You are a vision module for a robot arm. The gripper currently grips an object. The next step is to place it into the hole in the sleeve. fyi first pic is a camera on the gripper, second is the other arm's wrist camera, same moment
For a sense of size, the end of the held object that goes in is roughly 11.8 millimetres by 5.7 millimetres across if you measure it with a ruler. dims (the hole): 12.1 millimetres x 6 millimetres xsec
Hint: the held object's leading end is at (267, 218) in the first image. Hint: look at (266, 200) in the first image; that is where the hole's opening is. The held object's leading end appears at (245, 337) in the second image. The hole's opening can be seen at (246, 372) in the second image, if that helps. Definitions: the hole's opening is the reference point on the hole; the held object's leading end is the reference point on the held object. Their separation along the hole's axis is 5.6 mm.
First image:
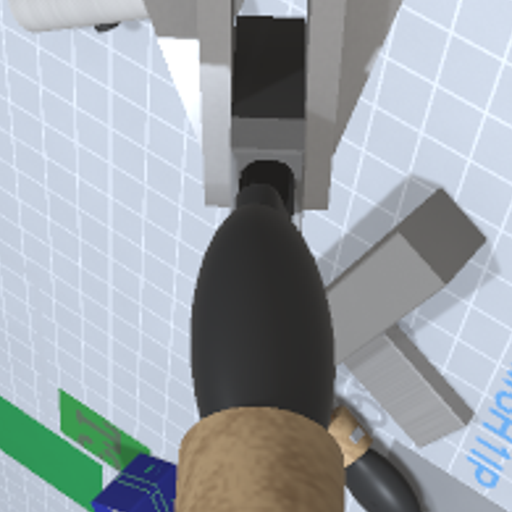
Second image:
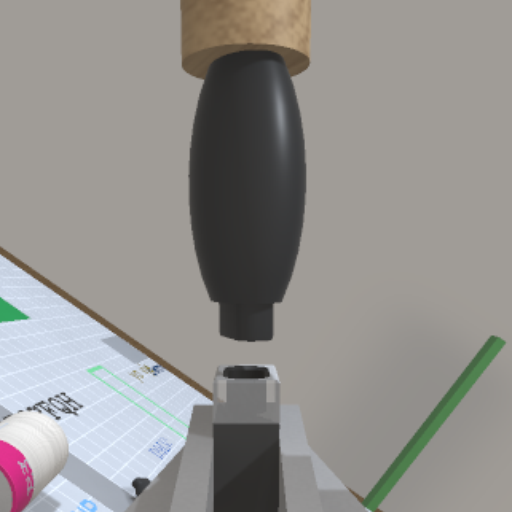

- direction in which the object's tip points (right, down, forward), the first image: [0.00, -0.83, 0.55]
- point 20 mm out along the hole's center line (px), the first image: (264, 313)
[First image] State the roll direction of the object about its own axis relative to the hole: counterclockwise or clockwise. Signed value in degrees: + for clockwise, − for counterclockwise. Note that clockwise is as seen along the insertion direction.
-22
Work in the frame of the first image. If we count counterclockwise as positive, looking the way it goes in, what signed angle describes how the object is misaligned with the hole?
22°
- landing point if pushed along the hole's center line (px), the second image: (245, 374)
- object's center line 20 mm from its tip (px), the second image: (245, 199)
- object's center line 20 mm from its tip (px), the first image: (264, 337)
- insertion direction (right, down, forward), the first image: [0.00, -0.83, 0.55]
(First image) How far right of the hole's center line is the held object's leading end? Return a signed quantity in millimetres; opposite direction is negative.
+0.1
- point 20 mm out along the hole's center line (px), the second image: (246, 239)
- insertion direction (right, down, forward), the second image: [0.00, 0.98, 0.20]
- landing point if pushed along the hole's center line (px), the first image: (268, 188)
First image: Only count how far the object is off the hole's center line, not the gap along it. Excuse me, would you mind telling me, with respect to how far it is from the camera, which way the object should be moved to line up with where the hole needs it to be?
Farther from the camera
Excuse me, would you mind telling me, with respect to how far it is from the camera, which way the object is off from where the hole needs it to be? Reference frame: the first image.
Too near the camera
